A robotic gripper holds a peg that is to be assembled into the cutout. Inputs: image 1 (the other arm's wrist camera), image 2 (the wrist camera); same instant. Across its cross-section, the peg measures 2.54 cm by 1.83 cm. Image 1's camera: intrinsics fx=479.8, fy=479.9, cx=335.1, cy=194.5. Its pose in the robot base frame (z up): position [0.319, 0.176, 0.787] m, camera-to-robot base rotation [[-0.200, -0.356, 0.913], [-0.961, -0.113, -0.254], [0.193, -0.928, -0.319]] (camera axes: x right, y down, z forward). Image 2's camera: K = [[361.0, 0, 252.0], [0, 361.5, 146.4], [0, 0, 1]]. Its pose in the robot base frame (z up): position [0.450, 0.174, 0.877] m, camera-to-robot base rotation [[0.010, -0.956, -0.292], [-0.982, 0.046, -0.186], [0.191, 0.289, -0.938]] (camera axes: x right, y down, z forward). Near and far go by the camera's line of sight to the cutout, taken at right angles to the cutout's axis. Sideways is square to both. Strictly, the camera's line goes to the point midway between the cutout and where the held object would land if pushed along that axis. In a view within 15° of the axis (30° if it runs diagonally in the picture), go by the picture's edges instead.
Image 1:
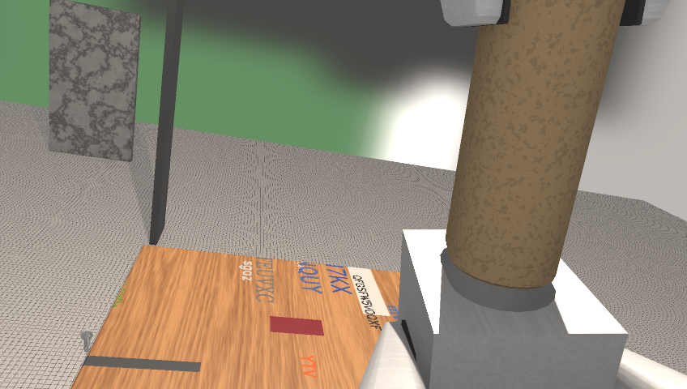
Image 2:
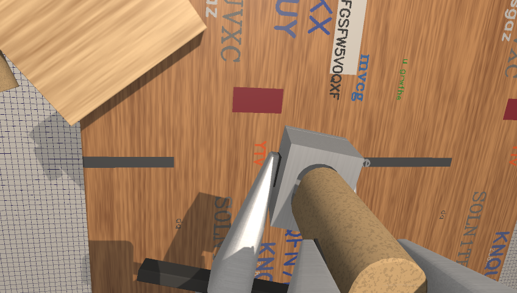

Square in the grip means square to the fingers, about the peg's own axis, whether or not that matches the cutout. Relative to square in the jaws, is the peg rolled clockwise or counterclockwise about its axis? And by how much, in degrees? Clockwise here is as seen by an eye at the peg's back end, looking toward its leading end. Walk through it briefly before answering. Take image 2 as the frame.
Across its leading end, its midline runs from [306, 222] to [329, 169]
Square in the fingers, that would run from [316, 224] to [318, 168]
So it's rolled about 20° clockwise
So: Clockwise, 20°

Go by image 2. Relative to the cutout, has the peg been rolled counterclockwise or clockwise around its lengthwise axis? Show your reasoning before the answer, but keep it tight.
Across its leading end, its midline runs from [306, 222] to [329, 169]
Matched to the cutout, that would run from [309, 223] to [325, 168]
So it's rolled about 8° clockwise
So: Clockwise
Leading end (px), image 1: [496, 255]
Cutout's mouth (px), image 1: [494, 271]
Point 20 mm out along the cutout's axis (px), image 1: [507, 170]
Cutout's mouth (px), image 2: [315, 193]
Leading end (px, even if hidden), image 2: [317, 196]
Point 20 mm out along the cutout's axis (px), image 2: [325, 217]
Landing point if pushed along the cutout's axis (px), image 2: [316, 193]
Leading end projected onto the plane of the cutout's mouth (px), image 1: [493, 271]
